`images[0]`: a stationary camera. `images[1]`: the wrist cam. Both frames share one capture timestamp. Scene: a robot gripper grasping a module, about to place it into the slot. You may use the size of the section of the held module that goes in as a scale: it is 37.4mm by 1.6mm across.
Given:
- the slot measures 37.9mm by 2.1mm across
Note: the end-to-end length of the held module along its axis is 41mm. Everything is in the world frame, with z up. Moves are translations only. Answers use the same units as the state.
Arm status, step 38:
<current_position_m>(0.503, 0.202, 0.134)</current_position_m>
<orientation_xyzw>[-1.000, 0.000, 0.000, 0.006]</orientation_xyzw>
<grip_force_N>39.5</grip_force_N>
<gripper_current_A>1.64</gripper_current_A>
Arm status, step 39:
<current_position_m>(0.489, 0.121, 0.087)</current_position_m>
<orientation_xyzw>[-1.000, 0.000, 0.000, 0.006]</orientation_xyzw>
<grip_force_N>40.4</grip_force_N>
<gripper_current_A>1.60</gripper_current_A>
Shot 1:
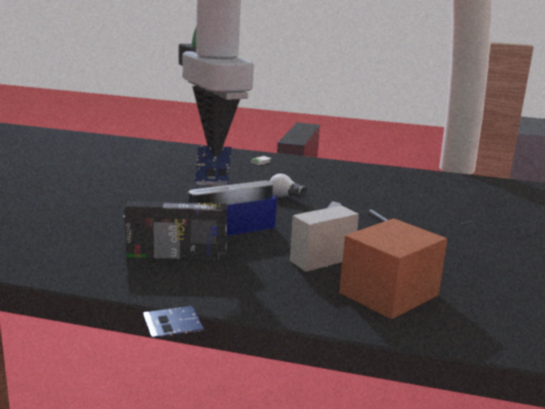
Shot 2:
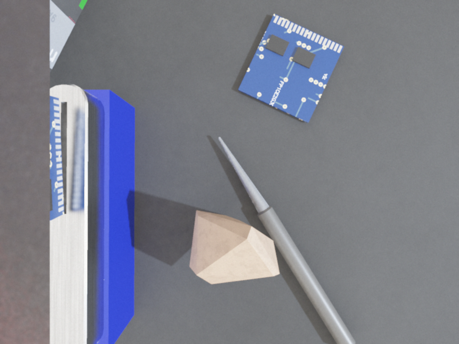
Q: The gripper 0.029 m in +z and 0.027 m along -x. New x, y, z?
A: (0.462, 0.121, 0.116)

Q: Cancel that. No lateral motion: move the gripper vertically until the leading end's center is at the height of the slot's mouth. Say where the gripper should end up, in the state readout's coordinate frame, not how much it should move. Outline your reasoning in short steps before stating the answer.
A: Now at (0.489, 0.121, 0.087)
Move by (0.000, 0.000, -0.005)
x: 0.489 + 0.000 = 0.489
y: 0.121 + 0.000 = 0.121
z: 0.087 - 0.005 = 0.082
Answer: (0.489, 0.121, 0.082)

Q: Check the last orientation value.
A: [-1.000, 0.000, 0.000, 0.006]

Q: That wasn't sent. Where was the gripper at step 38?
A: (0.503, 0.202, 0.134)
